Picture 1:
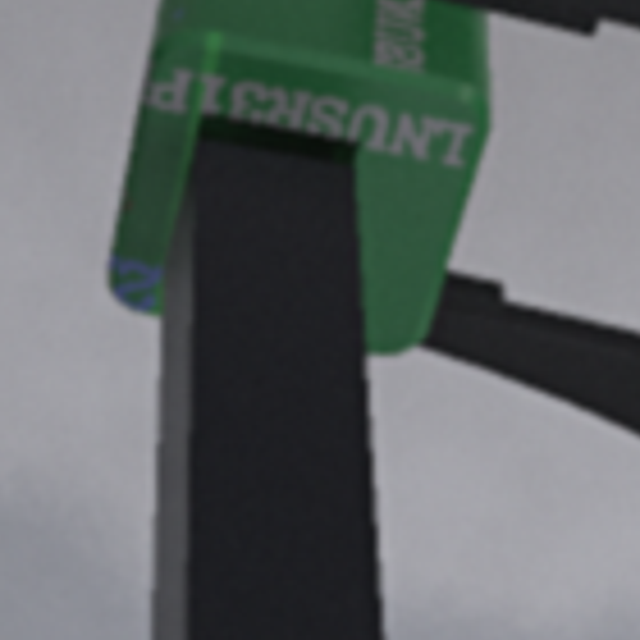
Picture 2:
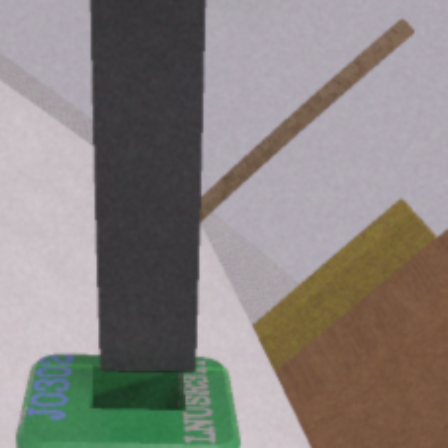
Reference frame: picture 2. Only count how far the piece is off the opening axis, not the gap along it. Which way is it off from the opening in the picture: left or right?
Right
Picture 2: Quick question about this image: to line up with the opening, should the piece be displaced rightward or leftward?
It should be displaced leftward.
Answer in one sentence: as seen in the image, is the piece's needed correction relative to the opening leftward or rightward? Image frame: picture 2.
Its needed correction is leftward.
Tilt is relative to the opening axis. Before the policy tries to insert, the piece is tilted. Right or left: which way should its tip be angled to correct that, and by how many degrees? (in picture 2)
Left, 1.8 degrees
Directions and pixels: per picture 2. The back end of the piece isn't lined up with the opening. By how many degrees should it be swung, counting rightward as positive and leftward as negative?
+1.8°
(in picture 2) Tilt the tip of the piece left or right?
Left
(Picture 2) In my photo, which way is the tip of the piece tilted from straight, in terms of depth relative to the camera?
Away from the camera
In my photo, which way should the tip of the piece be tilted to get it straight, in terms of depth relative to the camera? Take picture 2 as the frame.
Toward the camera
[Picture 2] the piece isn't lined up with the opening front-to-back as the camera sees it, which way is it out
back, away from the camera
